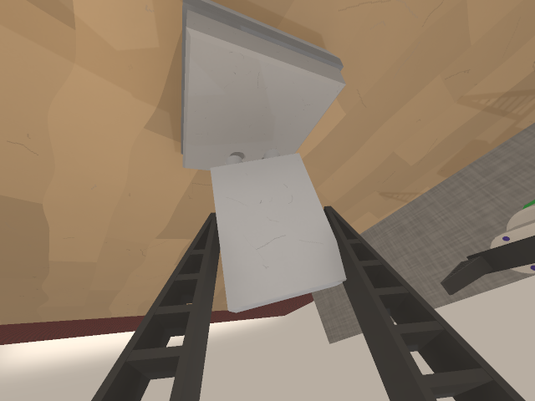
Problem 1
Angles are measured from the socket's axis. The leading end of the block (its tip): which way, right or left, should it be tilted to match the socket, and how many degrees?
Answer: Right, 6°
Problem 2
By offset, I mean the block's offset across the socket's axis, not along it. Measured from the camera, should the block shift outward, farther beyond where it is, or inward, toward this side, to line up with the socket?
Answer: Outward
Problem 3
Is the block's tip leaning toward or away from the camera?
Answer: It's leaning away from the camera.
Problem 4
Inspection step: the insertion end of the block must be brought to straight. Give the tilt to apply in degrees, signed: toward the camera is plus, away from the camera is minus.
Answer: 5°
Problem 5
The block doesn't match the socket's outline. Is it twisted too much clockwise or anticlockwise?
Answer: anticlockwise
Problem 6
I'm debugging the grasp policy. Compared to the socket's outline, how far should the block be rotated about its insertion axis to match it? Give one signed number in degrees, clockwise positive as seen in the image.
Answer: 20°
